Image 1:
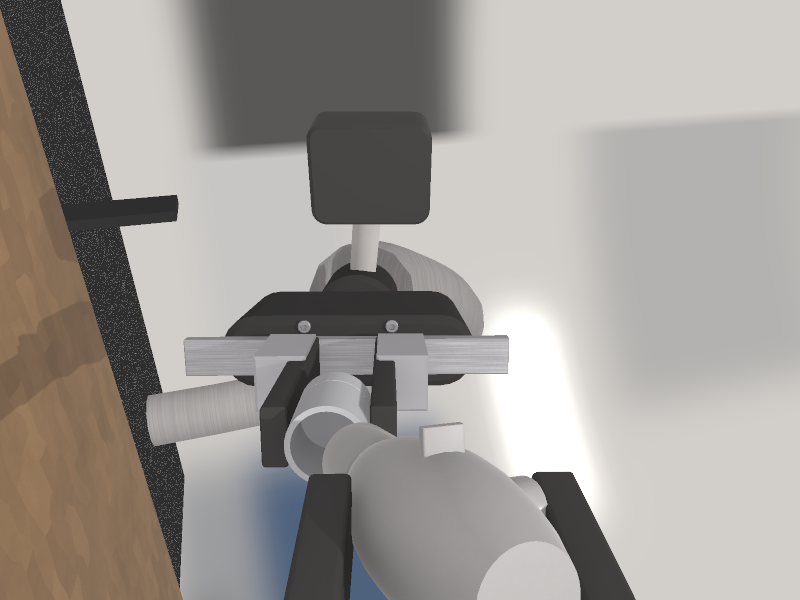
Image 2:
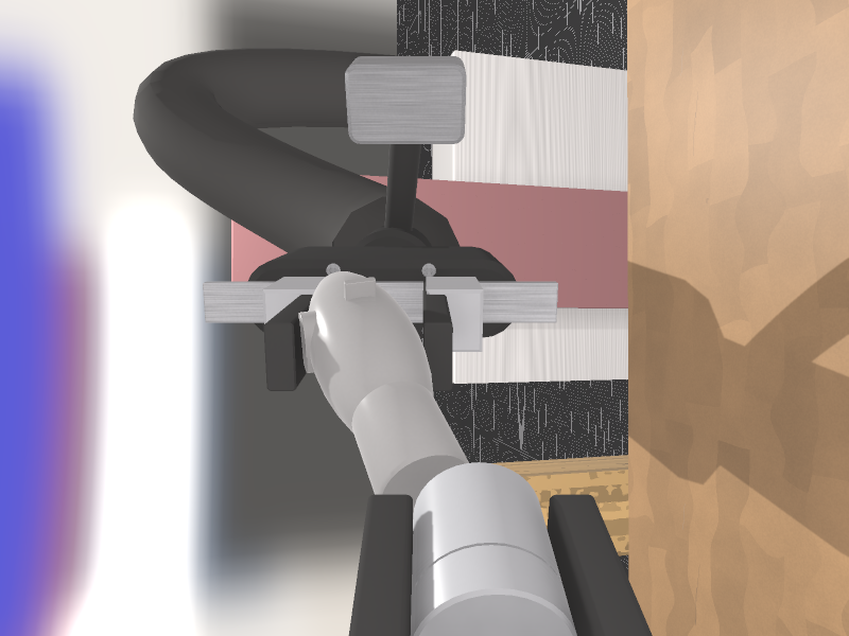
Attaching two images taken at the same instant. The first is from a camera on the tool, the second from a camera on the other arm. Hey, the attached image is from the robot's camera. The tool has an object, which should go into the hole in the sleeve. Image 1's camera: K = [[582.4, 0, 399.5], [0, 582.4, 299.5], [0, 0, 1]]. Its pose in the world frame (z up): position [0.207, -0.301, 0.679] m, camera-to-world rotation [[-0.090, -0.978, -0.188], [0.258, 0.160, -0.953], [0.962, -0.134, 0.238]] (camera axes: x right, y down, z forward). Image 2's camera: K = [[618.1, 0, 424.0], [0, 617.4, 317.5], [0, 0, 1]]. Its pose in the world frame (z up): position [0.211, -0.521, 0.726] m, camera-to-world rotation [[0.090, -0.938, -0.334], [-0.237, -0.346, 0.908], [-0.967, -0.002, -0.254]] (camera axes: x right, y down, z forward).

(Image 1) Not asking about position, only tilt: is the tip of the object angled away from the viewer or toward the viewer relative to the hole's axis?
Away
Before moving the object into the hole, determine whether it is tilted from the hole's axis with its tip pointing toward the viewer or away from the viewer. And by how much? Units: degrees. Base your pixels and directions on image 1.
Away, 16°
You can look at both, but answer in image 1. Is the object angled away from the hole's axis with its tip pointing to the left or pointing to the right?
Left
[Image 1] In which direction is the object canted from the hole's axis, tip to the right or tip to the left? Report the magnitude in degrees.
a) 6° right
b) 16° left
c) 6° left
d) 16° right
b
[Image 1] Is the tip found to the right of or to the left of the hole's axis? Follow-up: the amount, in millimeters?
Right, 8.2 mm
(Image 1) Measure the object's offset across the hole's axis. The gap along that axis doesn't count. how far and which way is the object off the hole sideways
8.2 mm right
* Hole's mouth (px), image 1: (326, 446)
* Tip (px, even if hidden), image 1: (358, 459)
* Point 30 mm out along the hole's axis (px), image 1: (311, 511)
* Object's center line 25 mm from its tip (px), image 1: (392, 488)
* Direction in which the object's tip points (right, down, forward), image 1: [-0.34, 0.03, 0.94]
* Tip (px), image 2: (427, 491)
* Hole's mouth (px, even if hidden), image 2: (477, 517)
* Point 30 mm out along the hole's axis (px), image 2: (465, 428)
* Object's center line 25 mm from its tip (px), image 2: (389, 405)
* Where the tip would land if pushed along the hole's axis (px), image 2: (427, 517)
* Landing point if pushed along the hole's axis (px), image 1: (360, 446)
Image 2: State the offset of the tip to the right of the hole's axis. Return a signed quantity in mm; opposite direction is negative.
-8.3
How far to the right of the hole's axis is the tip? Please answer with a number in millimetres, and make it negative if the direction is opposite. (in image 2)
-8.3
